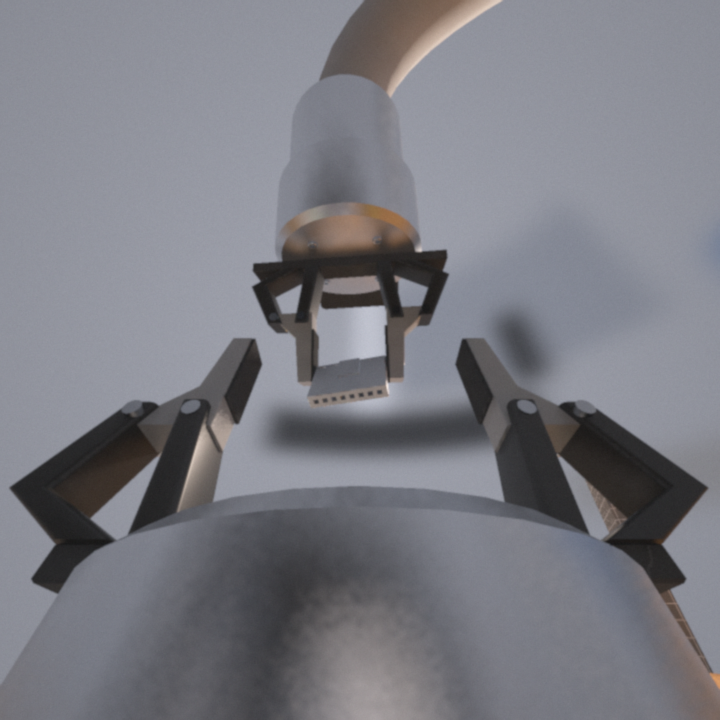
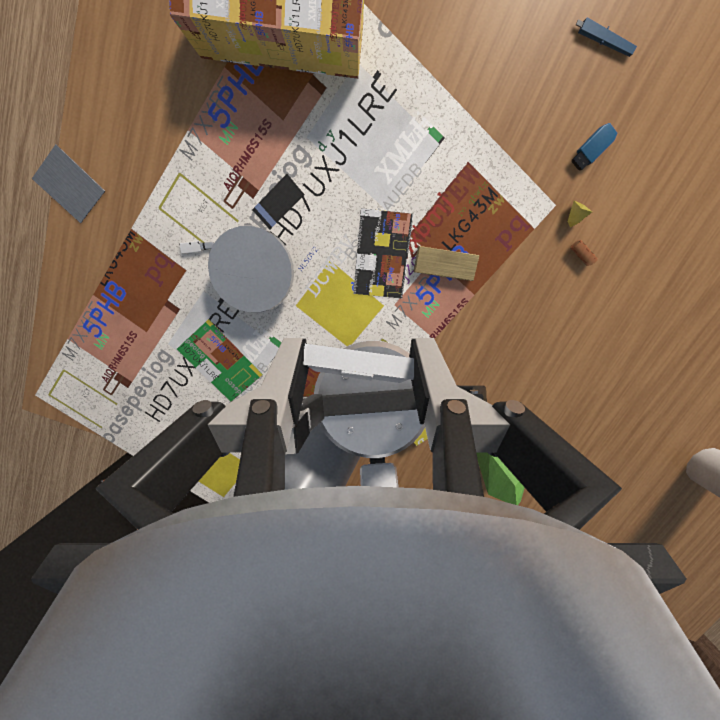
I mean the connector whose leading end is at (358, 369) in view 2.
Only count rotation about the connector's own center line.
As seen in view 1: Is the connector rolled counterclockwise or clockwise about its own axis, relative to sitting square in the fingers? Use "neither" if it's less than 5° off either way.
counterclockwise
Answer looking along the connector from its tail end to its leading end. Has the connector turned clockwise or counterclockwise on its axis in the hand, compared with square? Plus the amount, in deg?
8° clockwise
